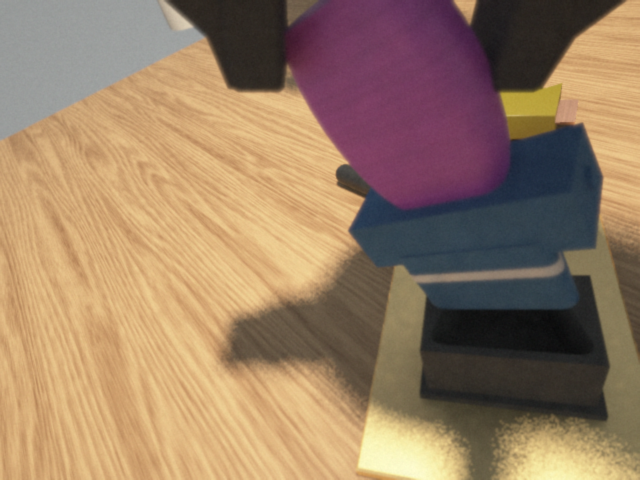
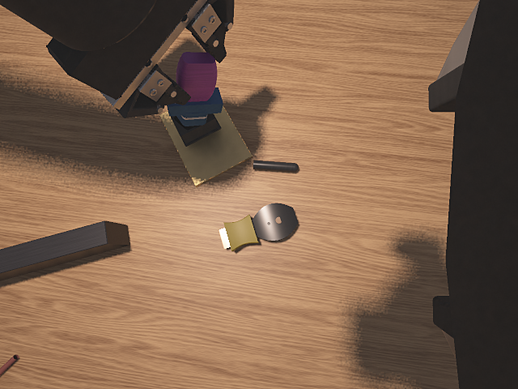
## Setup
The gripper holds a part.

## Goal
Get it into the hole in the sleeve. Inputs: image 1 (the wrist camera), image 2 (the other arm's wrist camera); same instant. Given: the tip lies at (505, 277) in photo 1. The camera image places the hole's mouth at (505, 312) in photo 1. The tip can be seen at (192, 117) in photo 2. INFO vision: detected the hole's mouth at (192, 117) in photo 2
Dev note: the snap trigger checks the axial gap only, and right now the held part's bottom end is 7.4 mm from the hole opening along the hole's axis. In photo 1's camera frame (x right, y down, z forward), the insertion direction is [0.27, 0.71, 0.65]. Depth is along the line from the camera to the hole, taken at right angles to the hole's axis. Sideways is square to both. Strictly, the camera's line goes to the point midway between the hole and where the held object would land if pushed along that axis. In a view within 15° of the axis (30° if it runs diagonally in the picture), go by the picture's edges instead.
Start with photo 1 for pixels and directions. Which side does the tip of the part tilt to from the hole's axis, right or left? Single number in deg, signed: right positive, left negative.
21
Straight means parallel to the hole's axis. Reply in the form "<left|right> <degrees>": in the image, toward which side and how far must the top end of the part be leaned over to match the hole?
right 21
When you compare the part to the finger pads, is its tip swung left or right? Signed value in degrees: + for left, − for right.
-36
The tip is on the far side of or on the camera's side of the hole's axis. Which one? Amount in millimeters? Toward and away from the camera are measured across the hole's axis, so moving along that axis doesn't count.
4.9 mm to the far side
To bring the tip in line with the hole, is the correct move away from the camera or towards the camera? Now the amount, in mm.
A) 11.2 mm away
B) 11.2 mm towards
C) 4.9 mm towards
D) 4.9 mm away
C
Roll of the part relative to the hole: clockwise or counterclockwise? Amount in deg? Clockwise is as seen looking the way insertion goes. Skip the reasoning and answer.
13° clockwise
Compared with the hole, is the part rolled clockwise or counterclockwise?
clockwise
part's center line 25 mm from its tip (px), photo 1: (460, 202)
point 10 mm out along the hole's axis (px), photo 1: (506, 286)
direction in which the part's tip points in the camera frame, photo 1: [0.58, 0.67, 0.46]
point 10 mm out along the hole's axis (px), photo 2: (189, 112)
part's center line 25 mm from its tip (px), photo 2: (194, 100)
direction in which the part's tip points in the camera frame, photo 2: [-0.29, 0.38, 0.88]
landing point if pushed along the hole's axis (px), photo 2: (194, 121)
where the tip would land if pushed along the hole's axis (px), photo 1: (505, 296)
